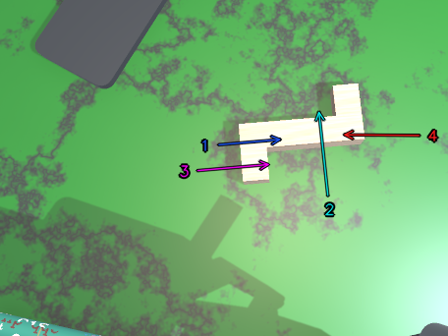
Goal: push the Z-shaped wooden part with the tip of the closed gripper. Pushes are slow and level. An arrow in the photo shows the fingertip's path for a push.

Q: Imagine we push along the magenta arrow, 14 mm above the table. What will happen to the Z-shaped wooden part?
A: It slides, and turns counterclockwise by about 10° (seen from above).

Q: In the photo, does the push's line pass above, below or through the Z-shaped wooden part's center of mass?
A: Below it

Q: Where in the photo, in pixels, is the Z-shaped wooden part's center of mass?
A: (300, 134)

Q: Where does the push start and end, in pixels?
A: From (197, 170) to (268, 164)
